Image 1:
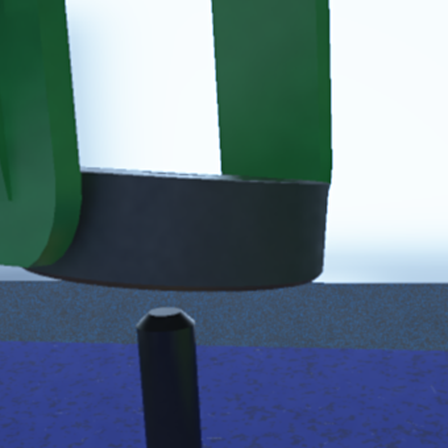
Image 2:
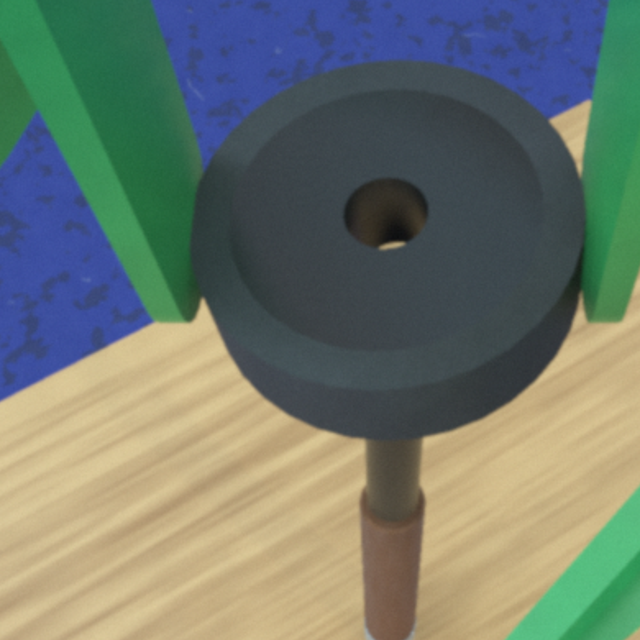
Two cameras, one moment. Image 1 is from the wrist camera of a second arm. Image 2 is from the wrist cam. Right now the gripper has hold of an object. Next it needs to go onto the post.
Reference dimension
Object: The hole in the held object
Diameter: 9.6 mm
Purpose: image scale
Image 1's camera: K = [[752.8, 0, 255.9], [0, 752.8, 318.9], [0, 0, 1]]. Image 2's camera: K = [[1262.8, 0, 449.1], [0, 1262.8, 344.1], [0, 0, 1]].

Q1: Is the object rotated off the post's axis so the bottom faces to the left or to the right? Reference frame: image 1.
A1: left
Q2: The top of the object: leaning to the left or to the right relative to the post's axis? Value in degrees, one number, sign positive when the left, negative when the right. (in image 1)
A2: -5.9
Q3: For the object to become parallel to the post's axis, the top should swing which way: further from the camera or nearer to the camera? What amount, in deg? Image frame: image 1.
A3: 2.7° nearer
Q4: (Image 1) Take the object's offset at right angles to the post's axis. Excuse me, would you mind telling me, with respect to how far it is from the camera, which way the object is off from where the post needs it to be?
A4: Too near the camera
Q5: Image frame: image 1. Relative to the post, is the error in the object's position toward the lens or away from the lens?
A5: Toward the lens
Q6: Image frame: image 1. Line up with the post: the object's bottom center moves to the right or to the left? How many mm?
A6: 2 mm left
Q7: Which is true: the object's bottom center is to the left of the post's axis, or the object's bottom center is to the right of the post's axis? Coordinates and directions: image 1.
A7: right
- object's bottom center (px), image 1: (171, 266)
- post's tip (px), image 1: (164, 311)
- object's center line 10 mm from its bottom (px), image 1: (174, 198)
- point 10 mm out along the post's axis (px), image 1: (160, 246)
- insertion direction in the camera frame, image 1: [0.04, 0.97, 0.26]
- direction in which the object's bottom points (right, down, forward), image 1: [-0.06, 0.98, 0.20]
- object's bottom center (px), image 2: (397, 275)
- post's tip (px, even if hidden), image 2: (396, 321)
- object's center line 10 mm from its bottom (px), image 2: (389, 229)
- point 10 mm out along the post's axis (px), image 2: (397, 281)
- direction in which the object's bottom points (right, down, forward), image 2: [0.06, 0.48, 0.87]
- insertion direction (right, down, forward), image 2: [-0.05, 0.45, 0.89]
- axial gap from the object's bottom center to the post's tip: 7 mm
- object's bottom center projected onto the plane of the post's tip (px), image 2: (396, 304)
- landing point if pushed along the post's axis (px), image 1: (174, 313)
